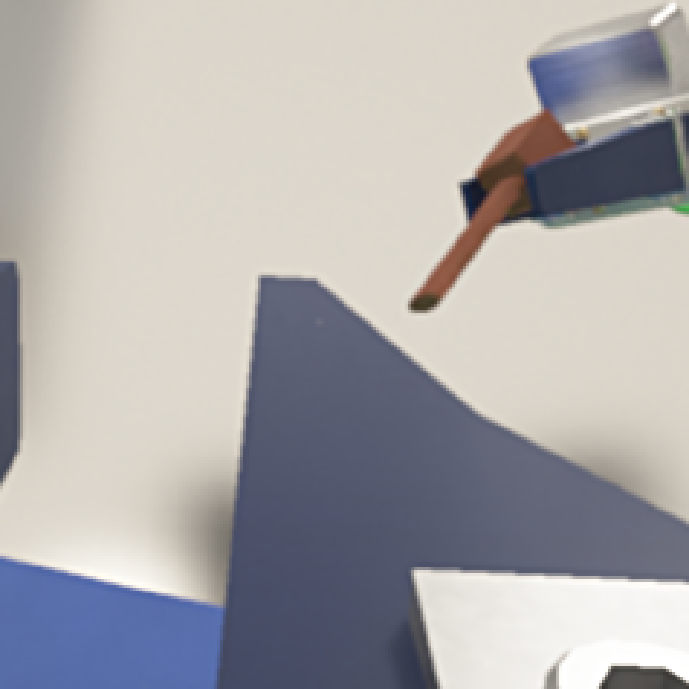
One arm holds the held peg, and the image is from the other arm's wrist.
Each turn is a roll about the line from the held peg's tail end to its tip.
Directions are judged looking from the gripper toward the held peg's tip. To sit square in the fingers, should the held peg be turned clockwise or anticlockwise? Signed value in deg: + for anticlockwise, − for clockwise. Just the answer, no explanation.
13.0

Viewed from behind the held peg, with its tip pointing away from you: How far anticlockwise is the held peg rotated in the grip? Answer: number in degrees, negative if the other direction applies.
-13.0
